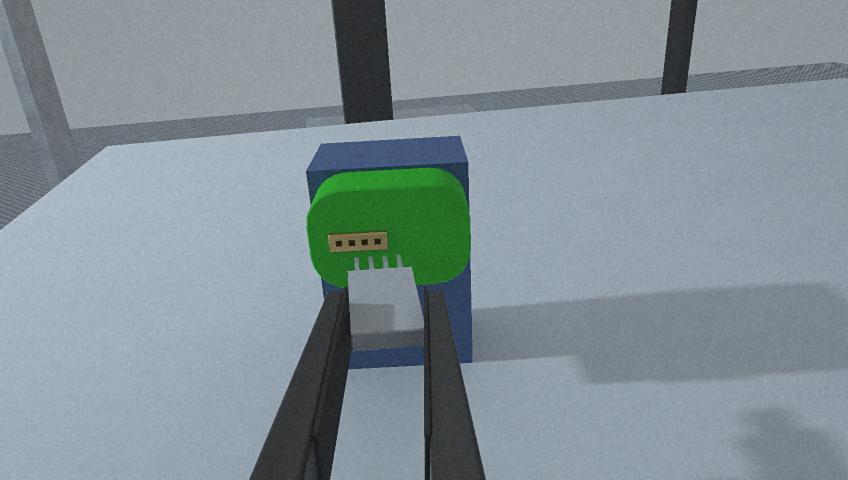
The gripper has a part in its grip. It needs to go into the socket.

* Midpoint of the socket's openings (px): (357, 243)
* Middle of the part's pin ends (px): (377, 257)
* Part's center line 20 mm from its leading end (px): (383, 304)
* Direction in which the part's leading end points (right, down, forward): [-0.14, -0.48, 0.87]
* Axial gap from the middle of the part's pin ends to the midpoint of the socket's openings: 12.1 mm
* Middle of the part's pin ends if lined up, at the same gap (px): (353, 263)
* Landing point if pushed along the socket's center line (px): (379, 237)

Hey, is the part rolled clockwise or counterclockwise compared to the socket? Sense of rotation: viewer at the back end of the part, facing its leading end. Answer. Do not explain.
Clockwise

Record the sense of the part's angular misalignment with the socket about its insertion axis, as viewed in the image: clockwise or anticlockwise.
clockwise

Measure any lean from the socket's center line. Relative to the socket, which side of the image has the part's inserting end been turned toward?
Left

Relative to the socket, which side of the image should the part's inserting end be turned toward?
Right

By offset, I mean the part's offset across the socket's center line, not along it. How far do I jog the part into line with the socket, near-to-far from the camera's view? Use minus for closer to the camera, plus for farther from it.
+2.5 mm

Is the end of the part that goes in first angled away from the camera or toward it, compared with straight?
toward

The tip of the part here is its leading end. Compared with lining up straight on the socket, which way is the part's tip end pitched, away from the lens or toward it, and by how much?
Toward the lens, 4°
